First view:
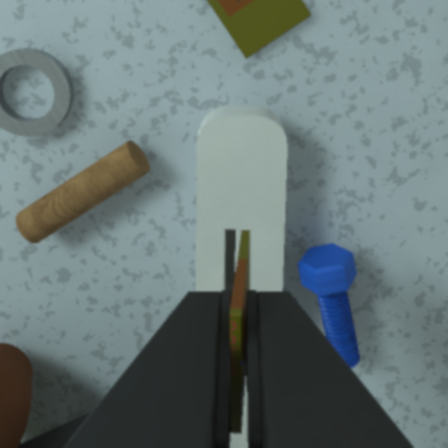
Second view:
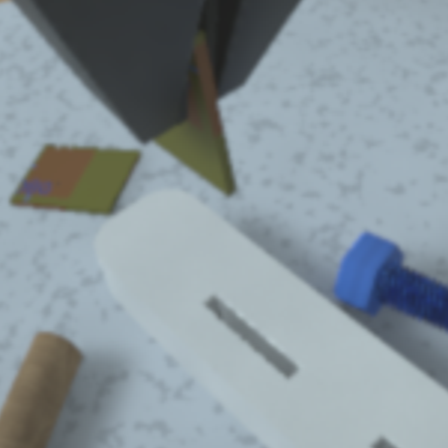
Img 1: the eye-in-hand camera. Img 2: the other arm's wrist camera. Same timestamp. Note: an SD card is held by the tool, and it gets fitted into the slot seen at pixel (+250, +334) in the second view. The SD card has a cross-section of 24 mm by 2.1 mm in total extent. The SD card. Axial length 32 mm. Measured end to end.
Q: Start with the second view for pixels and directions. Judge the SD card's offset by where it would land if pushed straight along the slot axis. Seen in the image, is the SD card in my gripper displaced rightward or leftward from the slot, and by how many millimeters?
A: Leftward, 4.6 mm
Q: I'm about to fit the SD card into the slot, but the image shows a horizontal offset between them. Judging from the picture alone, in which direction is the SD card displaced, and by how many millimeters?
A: Left, 4.6 mm.
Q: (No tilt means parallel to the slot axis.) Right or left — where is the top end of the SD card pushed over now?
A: It is pushed over to the left.
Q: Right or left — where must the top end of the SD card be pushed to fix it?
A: It must be pushed to the right.
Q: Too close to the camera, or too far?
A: Too far.
